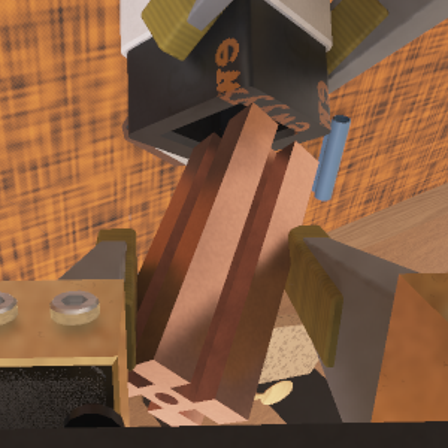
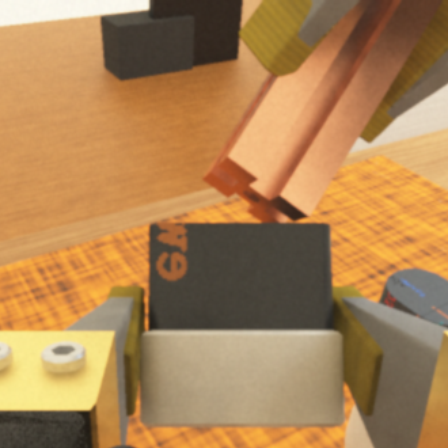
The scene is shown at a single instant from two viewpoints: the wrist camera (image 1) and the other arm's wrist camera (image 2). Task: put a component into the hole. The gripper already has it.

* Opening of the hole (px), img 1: x=229, y=134
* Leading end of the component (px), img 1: x=254, y=154
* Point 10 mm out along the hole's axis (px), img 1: x=230, y=174
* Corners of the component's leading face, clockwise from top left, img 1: x=193, y=147, x=253, y=101, x=319, y=162, x=255, y=198
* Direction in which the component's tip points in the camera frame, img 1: [0.34, -0.80, 0.50]
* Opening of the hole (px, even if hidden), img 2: x=231, y=246
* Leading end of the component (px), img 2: x=251, y=196
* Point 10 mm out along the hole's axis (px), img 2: x=230, y=203
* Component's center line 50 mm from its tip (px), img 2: x=371, y=5
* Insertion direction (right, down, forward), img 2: [0.00, 0.99, -0.10]
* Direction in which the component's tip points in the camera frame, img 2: [-0.53, 0.85, -0.05]
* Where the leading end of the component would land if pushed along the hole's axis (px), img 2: x=252, y=235
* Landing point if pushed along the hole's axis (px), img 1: x=252, y=118

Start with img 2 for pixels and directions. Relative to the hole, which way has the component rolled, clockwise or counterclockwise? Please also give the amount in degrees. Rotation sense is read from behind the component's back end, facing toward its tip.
Counterclockwise, 14 degrees

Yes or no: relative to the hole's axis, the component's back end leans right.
Yes

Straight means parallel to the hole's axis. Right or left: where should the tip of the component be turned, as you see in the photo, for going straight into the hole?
right

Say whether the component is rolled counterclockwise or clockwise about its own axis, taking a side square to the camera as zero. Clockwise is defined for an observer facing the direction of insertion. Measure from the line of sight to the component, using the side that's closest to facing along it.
Counterclockwise

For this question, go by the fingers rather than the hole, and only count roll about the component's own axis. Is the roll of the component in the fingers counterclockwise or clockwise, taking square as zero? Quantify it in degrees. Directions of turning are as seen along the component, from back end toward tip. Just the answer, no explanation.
Clockwise, 35 degrees

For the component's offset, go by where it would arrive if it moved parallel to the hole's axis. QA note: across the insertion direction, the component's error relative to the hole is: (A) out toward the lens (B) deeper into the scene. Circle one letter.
A
